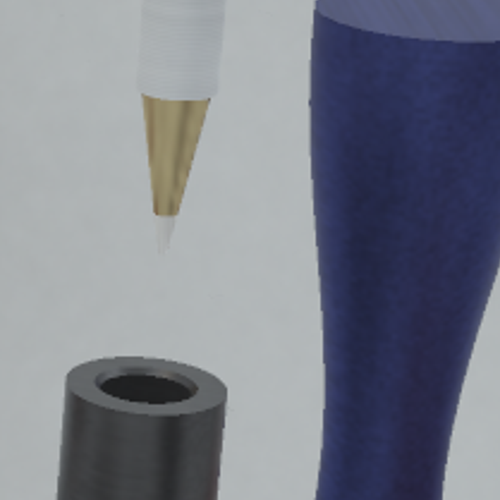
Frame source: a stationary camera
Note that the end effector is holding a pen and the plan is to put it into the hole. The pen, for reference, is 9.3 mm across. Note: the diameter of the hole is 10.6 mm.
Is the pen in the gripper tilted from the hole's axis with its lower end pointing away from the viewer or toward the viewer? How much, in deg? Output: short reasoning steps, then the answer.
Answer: Lower end at (162, 253)
20 mm back along its center line: (176, 88)
If it were straight, that would be at (176, 88)
The difference has a component of 0.0 px toward the viewer
At about 2.27 px/mm, that's 0.0 / 2.27 = 0.0 mm
Its upper end leans asin(0.0 / 20) = 0° that way
=> 0°

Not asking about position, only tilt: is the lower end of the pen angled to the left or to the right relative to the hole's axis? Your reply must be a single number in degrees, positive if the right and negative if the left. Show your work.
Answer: Lower end at (162, 253)
20 mm back along its center line: (176, 88)
If it were straight, that would be at (176, 88)
The difference has a component of 0.0 px to the right
At about 8.96 px/mm, that's 0.0 / 8.96 = 0.0 mm
Its upper end leans asin(0.0 / 20) = 0° that way
=> 0

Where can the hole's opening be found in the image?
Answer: (146, 385)

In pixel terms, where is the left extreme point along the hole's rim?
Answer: (100, 381)

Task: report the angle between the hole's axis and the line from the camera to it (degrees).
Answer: 69°

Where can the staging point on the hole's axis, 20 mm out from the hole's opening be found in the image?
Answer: (159, 225)

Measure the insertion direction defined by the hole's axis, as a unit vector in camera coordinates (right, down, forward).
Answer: [0.00, 0.94, 0.34]

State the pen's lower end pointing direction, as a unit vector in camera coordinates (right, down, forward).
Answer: [0.00, 0.94, 0.34]

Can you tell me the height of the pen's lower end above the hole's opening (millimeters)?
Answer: 16.6 mm

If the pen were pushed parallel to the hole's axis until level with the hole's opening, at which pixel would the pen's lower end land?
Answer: (150, 385)
